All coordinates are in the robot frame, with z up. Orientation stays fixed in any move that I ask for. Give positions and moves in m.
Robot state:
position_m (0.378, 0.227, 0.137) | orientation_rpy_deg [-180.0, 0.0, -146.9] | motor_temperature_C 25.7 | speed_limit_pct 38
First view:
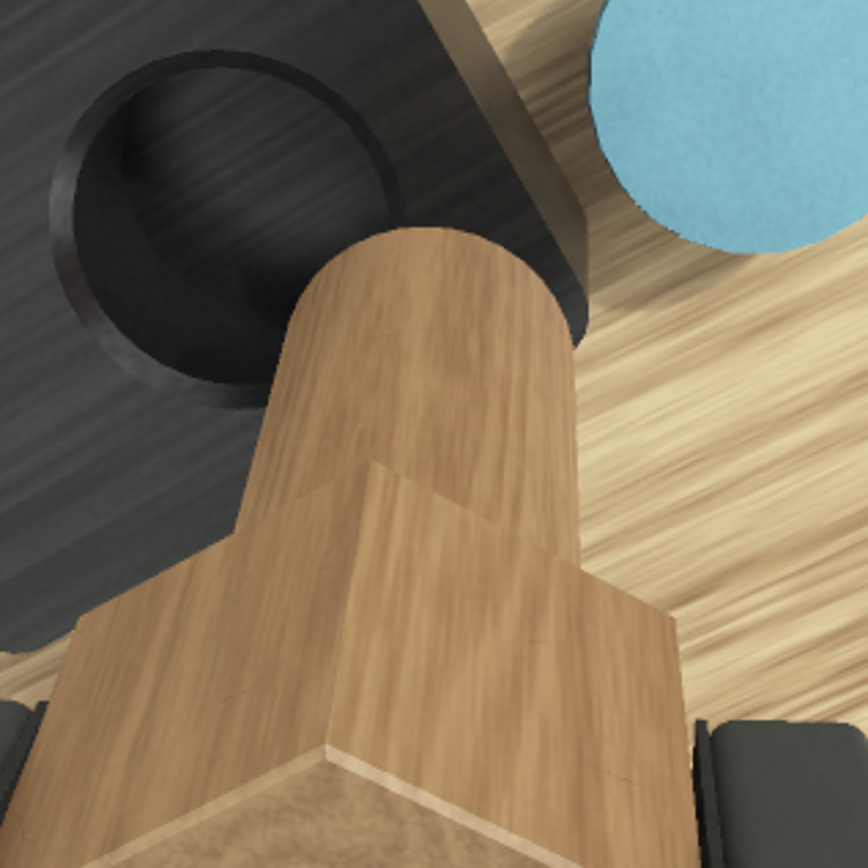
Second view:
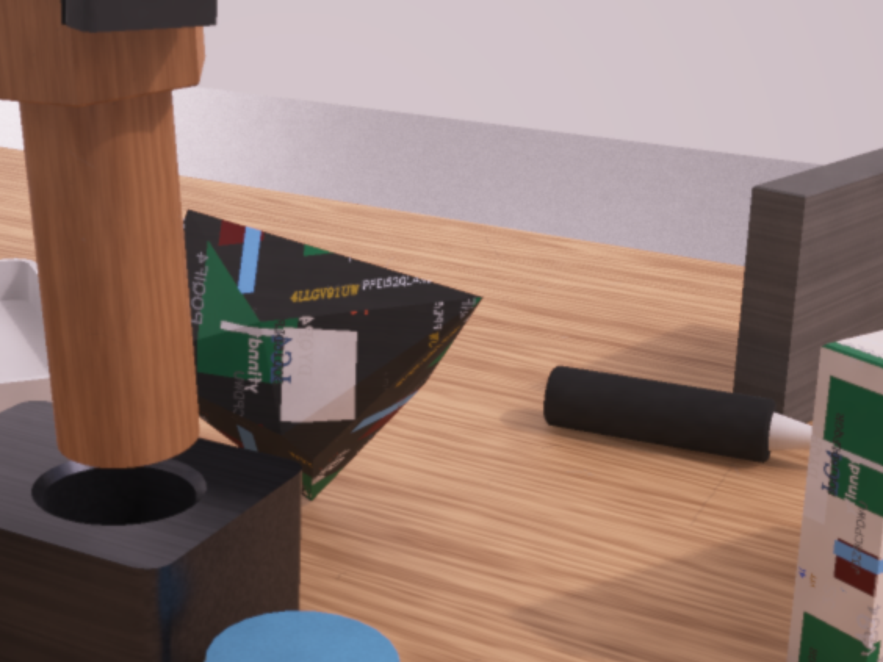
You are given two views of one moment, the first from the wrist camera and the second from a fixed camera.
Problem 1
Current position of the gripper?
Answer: (0.378, 0.227, 0.137)
